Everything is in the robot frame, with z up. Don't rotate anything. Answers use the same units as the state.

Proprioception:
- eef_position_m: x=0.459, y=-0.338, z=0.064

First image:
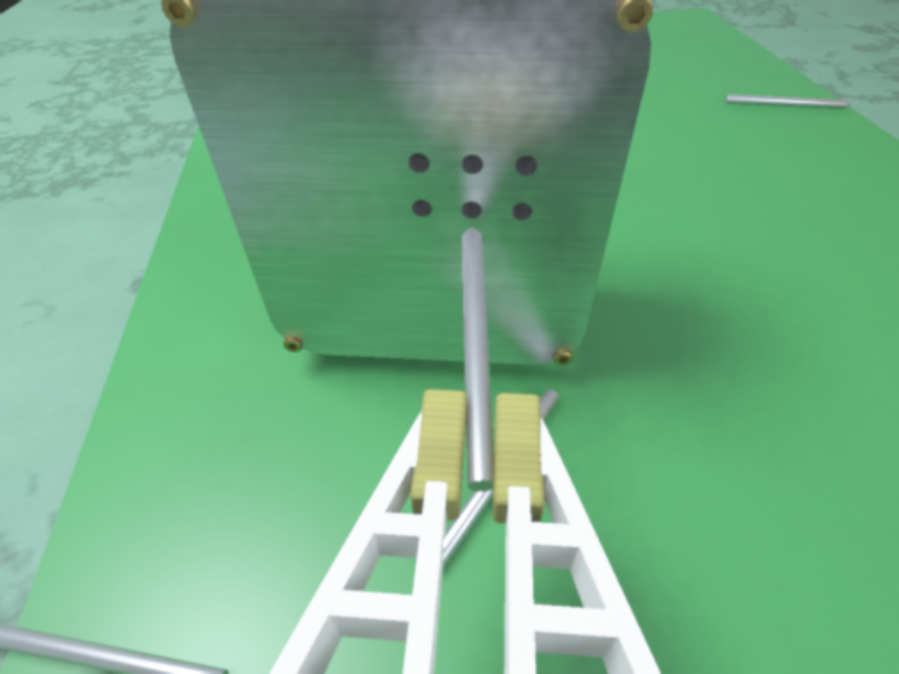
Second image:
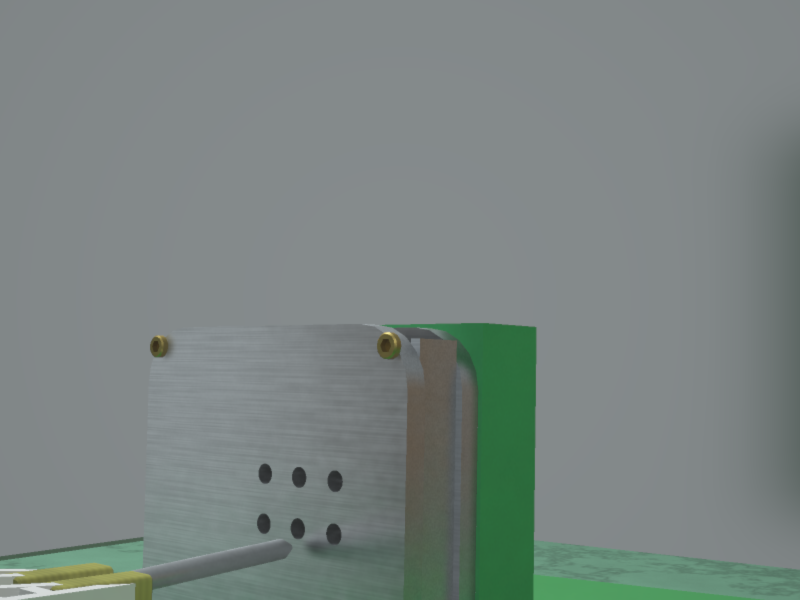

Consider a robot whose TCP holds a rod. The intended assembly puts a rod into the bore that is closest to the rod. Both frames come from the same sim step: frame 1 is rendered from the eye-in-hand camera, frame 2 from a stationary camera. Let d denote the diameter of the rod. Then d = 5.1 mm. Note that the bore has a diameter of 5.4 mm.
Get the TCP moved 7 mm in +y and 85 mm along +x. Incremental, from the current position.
x=0.085, y=0.007, z=0.000
